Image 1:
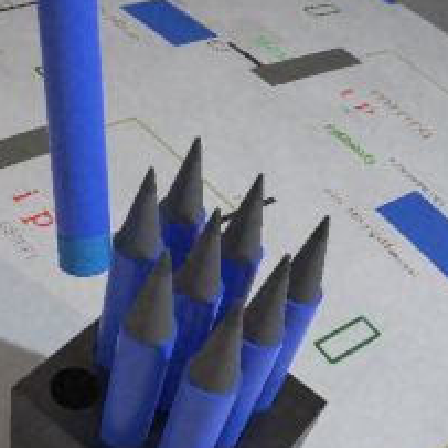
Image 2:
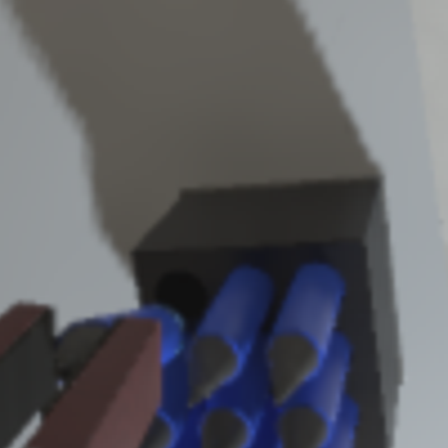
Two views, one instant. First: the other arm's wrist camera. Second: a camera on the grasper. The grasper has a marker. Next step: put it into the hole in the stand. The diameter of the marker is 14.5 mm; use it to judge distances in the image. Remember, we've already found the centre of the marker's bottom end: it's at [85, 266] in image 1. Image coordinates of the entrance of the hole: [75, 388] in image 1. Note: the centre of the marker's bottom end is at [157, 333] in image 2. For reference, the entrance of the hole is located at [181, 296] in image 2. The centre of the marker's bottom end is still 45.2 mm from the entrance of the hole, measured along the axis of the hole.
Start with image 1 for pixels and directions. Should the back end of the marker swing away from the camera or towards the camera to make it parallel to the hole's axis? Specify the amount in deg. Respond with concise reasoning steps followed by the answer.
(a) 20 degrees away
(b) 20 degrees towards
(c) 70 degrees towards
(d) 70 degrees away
If it were straight, the marker would be seen about 44° from end-on
It's seen about 64° from end-on
Its back end leans 64 - 44 = 20° away from the camera, so its leading end points towards the camera
Final answer: b
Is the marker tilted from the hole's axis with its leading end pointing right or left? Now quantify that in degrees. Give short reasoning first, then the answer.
Leading end at [85, 266]
50 mm back along its center line: [73, 85]
If it were straight, that would be at [102, 113]
The difference has a component of 33.6 px left
At about 4.26 px/mm, that's 33.6 / 4.26 = 7.9 mm
Its back end leans asin(7.9 / 50) = 9° that way, so its leading end points right
Final answer: right, 9 degrees
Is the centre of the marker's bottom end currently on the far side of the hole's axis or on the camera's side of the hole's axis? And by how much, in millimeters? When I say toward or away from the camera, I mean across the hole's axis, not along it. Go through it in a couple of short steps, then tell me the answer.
Image 1: leading end at [85, 266], hole at [75, 388]
Image 2: leading end at [157, 333], hole at [181, 296]
Let g be the gap along the axis, d the offset away from image 1's camera, and s the offset to the right in image 1
s ≈ -1.4 mm
In image 1 it looks 32.8 mm out along the axis: 0.57 g + 0.82 d = 32.8
In image 2 it looks 11.5 mm out along the axis: 0.42 g - 0.88 d + 0.2 s = 11.5
Solving: g = 45.5 mm, d = 8.3 mm
Final answer: far side, 8.3 mm
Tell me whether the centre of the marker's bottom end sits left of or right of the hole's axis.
left
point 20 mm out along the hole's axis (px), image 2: [164, 320]
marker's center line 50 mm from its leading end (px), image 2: [125, 345]
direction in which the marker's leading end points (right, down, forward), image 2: [-0.10, 0.21, 0.97]
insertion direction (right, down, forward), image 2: [0.03, -0.13, 0.99]
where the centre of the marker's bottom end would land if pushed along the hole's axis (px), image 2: [197, 275]
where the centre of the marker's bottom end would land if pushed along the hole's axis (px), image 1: [73, 366]
